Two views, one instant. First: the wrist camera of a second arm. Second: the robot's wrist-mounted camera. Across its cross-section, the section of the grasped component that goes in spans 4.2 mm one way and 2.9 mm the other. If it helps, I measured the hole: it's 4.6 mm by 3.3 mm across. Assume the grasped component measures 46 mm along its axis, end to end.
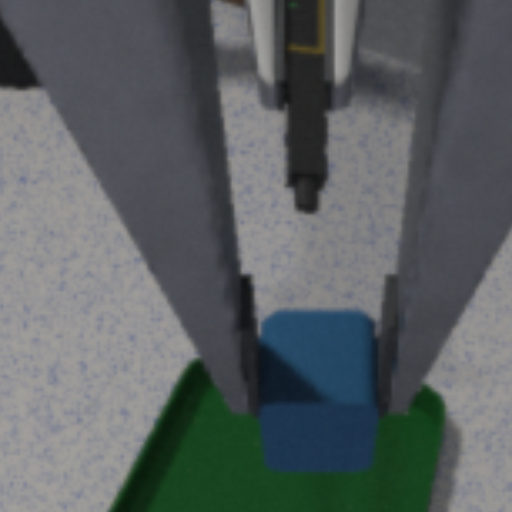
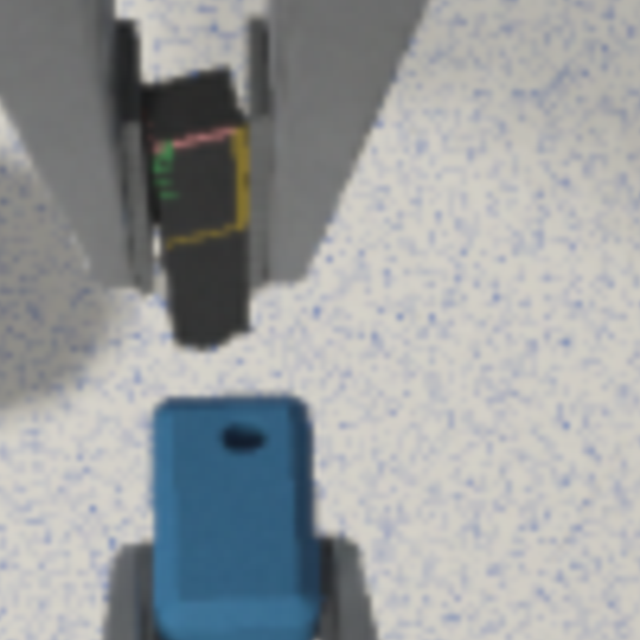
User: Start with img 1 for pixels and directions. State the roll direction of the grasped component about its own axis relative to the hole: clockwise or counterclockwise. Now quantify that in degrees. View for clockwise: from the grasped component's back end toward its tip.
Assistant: Hard to tell from this view: somewhere between 15 deg clockwise and 23 deg counterclockwise. A closer look or another angle would help.

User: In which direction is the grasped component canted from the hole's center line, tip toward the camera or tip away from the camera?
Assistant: away

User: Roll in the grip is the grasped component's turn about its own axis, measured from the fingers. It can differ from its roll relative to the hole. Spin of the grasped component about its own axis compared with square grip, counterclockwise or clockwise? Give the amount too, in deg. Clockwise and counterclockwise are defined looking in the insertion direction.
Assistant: Hard to tell from this view: probably between 3 deg clockwise and 36 deg counterclockwise. I'd look again from closer, or from another side.

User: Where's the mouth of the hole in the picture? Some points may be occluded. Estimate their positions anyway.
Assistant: (327, 364)

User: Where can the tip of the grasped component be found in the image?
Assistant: (307, 209)

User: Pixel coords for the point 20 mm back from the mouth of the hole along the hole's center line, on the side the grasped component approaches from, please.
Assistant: (326, 255)

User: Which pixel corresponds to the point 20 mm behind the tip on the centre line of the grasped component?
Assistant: (305, 104)

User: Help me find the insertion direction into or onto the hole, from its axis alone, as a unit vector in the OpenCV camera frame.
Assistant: [0.00, 0.94, -0.33]

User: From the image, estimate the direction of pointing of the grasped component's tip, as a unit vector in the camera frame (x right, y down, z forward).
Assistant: [0.01, 0.97, -0.25]

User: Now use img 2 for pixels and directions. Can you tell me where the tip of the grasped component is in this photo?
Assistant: (209, 334)

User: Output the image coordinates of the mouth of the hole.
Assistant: (244, 436)

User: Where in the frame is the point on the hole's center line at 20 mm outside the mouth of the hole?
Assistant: (245, 359)

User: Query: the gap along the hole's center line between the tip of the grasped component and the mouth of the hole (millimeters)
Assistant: 28 mm

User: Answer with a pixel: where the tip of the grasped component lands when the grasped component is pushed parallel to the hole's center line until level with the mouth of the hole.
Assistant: (212, 446)

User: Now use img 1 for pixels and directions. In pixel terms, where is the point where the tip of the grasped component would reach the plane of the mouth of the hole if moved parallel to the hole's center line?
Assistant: (306, 361)
